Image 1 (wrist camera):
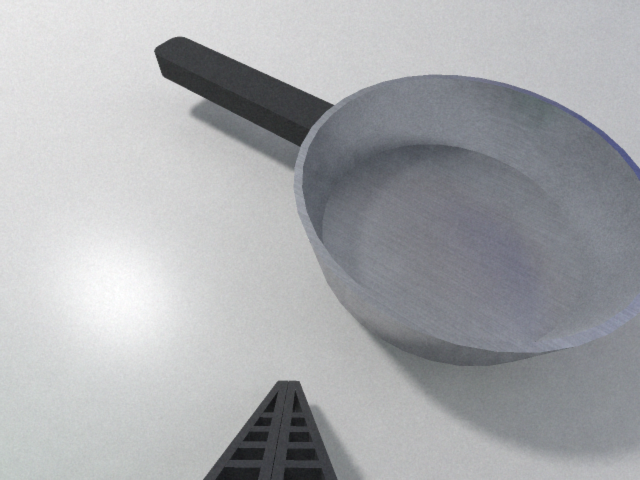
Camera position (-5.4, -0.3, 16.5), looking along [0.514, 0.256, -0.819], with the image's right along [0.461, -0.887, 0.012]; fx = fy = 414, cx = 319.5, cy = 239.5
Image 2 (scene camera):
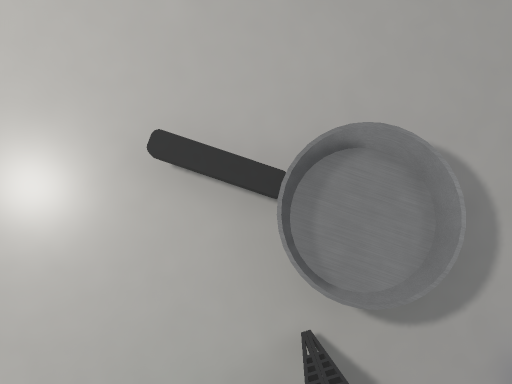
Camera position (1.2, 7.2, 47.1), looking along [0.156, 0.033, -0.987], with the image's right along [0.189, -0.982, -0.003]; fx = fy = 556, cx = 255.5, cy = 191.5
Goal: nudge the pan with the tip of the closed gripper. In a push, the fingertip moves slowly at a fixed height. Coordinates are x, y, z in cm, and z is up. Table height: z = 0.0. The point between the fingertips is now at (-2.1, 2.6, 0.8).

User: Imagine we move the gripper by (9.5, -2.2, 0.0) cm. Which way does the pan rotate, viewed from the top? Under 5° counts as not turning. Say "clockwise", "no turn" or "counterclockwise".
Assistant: no turn
